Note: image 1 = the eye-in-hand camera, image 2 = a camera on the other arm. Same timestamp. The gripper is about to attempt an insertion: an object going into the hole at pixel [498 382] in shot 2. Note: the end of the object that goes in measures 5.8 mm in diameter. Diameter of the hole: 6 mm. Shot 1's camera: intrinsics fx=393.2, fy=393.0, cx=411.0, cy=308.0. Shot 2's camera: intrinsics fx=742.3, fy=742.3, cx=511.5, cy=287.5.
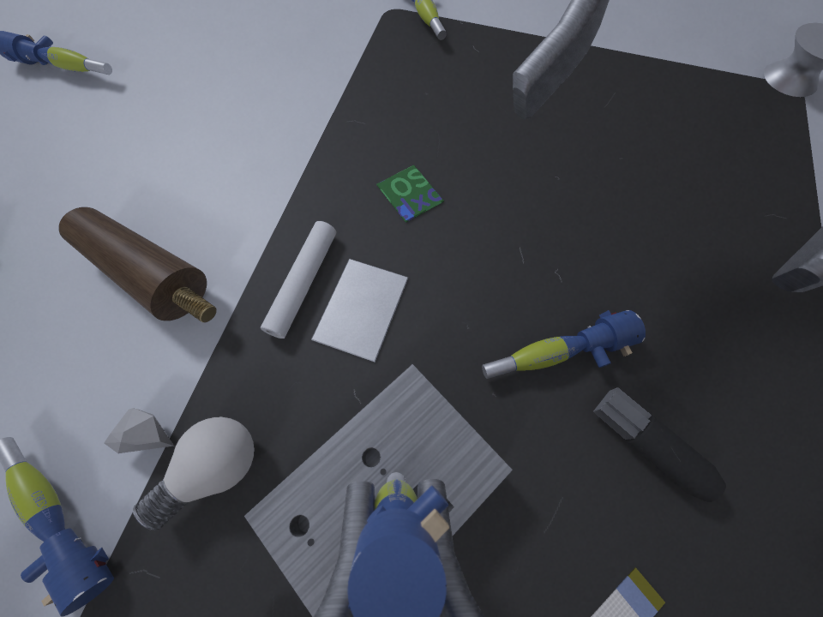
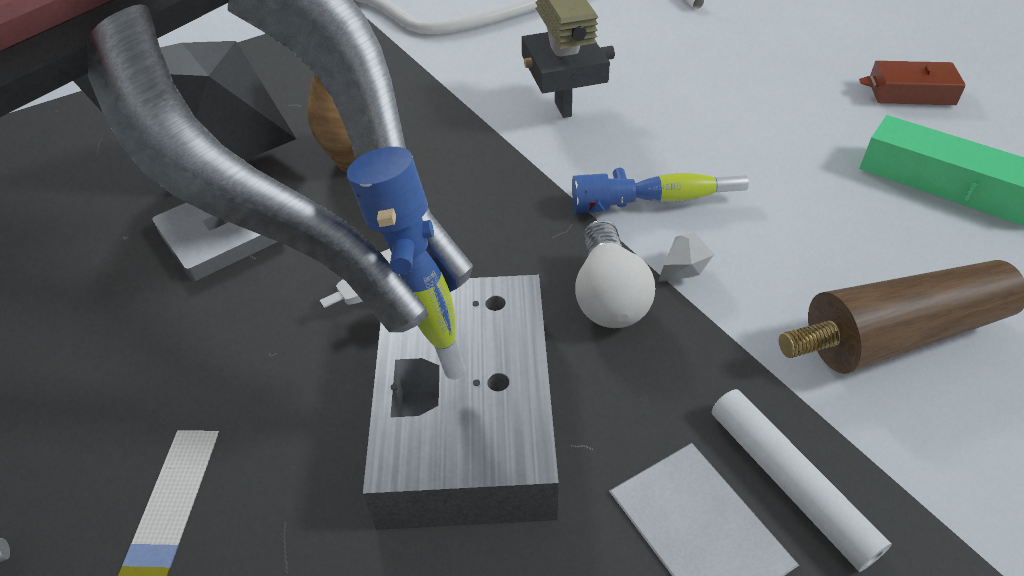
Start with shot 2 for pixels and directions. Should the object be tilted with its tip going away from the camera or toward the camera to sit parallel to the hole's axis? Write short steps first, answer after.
Tip at x=455, y=371
50 mm back along its center line: x=400, y=222
If it were straight, that would be at x=435, y=233
The difference has a component of 17.3 px away from the camera
At about 3.01 px/mm, that's 17.3 / 3.01 = 5.7 mm
Its back end leans asin(5.7 / 50) = 7° that way, so its tip points toward the camera
So: Away
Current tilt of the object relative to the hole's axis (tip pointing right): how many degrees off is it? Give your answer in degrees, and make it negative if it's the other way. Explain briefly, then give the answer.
Tip at x=455, y=371
50 mm back along its center line: x=400, y=222
If it were straight, that would be at x=435, y=233
The difference has a component of 35.1 px left
At about 4.55 px/mm, that's 35.1 / 4.55 = 7.7 mm
Its back end leans asin(7.7 / 50) = 9° that way, so its tip points right
So: +9
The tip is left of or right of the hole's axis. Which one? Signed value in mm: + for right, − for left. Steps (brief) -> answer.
Tip at x=455, y=371, hole at x=498, y=382
Gap along the axis ≈ 7.4 mm
Pushed straight in, it lands at x=457, y=388
Its miss has a component of 40.8 px left
Scale that way ≈ 3.64 px/mm
Offset = 40.8 / 3.64 = 11.2 mm
So: -11.2
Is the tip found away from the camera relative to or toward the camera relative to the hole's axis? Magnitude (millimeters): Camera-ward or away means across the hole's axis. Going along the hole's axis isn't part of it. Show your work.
Tip at x=455, y=371, hole at x=498, y=382
Gap along the axis ≈ 7.4 mm
Pushed straight in, it lands at x=457, y=388
Its miss has a component of 1.4 px toward the camera
Scale that way ≈ 2.96 px/mm
Offset = 1.4 / 2.96 = 0.5 mm
So: Toward, 0.5 mm
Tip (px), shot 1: x=396, y=482
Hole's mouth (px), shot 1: x=371, y=457
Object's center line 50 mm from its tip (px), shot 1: x=396, y=545
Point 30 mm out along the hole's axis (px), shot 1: x=361, y=453
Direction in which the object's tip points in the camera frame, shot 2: [0.20, 0.74, 0.64]
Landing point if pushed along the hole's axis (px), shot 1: x=396, y=481
